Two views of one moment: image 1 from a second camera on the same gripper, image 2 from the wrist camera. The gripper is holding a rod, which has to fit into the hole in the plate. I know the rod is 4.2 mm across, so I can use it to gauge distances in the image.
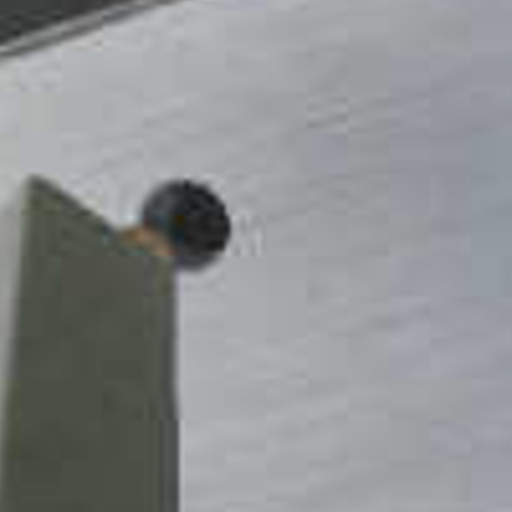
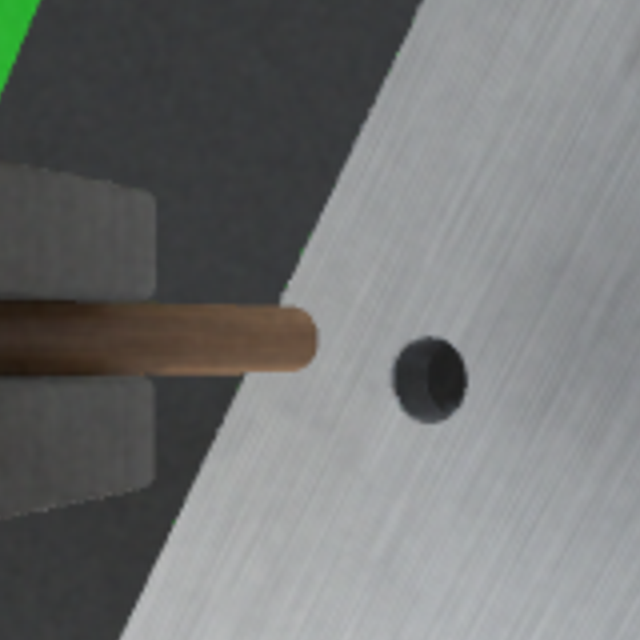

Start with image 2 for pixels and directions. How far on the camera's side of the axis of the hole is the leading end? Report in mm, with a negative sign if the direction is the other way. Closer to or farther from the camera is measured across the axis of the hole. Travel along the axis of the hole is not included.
-0.1
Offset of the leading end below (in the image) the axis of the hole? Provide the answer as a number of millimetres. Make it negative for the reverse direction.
-2.8
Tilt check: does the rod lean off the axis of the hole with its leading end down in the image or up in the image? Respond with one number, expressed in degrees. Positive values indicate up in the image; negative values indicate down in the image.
0.0
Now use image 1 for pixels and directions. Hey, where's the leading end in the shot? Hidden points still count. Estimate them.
[139, 257]
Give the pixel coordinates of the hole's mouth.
[184, 226]
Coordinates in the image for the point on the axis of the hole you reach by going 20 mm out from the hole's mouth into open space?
[93, 309]
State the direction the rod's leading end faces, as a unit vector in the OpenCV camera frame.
[0.29, -0.26, 0.92]
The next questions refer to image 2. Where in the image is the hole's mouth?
[428, 379]
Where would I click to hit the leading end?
[295, 339]
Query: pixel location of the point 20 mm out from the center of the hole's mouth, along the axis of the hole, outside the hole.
[262, 383]
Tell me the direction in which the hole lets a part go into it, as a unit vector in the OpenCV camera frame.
[0.61, 0.04, 0.79]
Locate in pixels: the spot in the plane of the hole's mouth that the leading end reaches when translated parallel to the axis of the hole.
[426, 339]
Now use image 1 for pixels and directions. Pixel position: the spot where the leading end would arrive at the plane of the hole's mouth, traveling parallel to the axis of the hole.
[209, 194]
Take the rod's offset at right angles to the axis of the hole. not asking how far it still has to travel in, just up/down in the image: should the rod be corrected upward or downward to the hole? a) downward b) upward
a
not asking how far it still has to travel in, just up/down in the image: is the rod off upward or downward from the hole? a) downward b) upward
b
